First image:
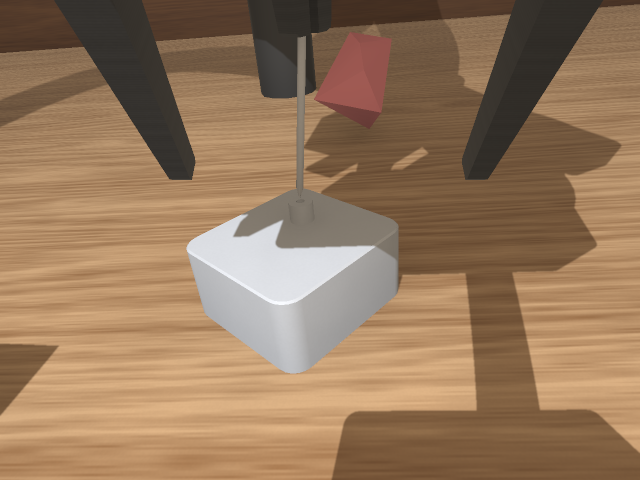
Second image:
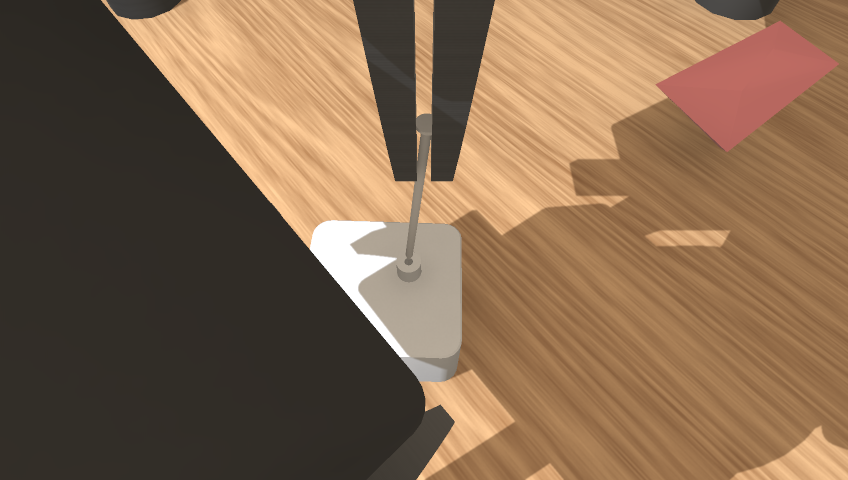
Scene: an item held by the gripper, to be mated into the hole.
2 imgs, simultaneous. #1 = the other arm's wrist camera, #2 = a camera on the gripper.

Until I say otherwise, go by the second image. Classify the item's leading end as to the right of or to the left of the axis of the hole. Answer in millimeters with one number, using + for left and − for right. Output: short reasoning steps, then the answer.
Tip at (408, 259), hole at (408, 261)
Gap along the axis ≈ 1.5 mm
Pushed straight in, it lands at (408, 261)
Its miss has a component of 0.0 px left
Scale that way ≈ 2.67 px/mm
Offset = 0.0 / 2.67 = 0.0 mm
Final answer: 0.0
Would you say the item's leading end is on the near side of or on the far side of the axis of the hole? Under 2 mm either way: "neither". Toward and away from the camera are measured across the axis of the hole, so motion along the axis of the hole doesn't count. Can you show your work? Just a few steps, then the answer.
The second image: tip at (408, 259), hole at (408, 261)
The first image: tip at (299, 197), hole at (300, 201)
Let g be the gap along the axis, d the offset away from the second image's camera, and s the offset to the right in the second image
s ≈ 0.0 mm
In the second image it looks 0.9 mm out along the axis: 0.5 g + 0.87 d = 0.9
In the first image it looks 1.4 mm out along the axis: 0.89 g + 0.31 d + 0.33 s = 1.4
Solving: g = 1.5 mm, d = 0.2 mm
Final answer: neither
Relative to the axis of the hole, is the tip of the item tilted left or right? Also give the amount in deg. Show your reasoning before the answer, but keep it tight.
Tip at (408, 259)
50 mm back along its center line: (419, 182)
If it were straight, that would be at (403, 170)
The difference has a component of 14.7 px right
At about 3.54 px/mm, that's 14.7 / 3.54 = 4.2 mm
Its top leans asin(4.2 / 50) = 5° that way, so its tip points left
Final answer: 5 degrees left
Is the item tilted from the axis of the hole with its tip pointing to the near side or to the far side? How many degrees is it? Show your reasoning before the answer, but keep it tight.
Tip at (408, 259)
50 mm back along its center line: (419, 182)
If it were straight, that would be at (403, 170)
The difference has a component of 11.9 px to the near side
At about 2.74 px/mm, that's 11.9 / 2.74 = 4.3 mm
Its top leans asin(4.3 / 50) = 5° that way, so its tip points to the far side
Final answer: 5 degrees to the far side
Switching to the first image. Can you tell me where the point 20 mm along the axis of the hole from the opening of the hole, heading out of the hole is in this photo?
(294, 150)
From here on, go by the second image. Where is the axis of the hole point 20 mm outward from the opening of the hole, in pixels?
(407, 232)
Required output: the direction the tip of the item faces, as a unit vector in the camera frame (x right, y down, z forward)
[-0.09, 0.46, 0.88]
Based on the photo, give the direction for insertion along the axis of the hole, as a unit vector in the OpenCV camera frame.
[0.00, 0.54, 0.84]
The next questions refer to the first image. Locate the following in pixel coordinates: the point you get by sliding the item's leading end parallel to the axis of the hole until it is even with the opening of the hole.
(300, 201)
